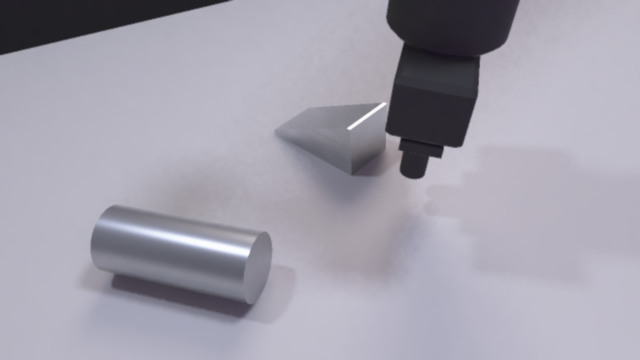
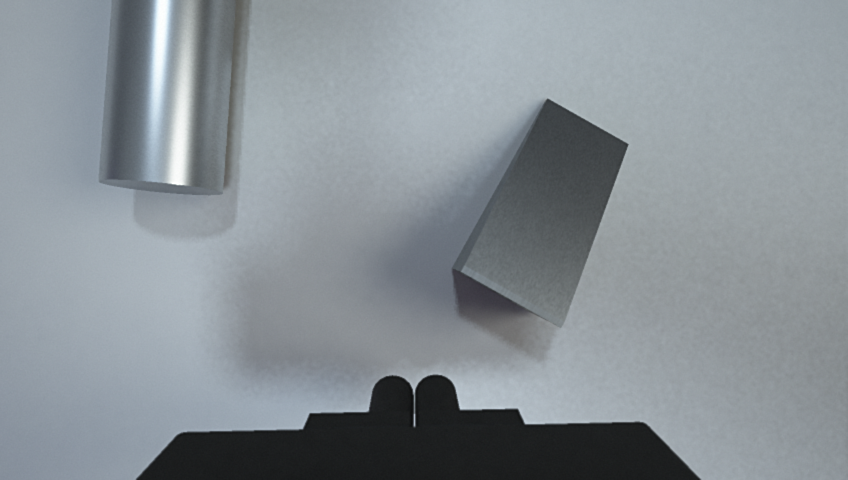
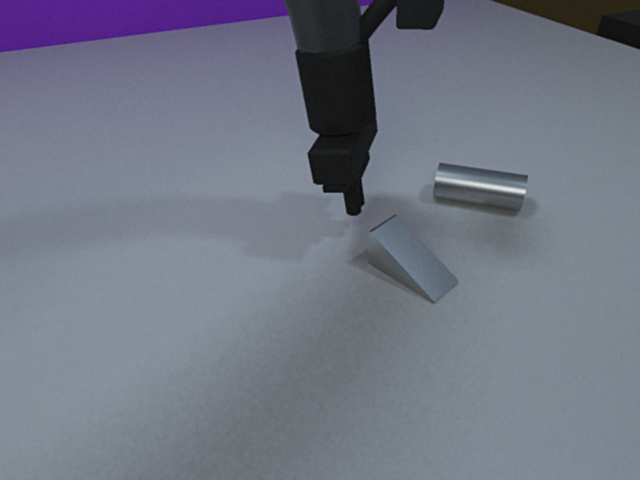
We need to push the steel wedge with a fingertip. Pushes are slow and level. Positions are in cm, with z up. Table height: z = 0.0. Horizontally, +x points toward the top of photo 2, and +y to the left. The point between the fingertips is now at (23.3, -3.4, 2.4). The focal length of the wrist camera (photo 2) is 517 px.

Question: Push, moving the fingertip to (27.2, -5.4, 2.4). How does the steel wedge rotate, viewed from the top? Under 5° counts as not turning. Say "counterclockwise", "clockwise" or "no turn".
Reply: clockwise

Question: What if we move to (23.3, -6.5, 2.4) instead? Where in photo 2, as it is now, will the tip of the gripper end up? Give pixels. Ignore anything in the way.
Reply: (516, 394)

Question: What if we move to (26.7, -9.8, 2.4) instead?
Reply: (623, 278)
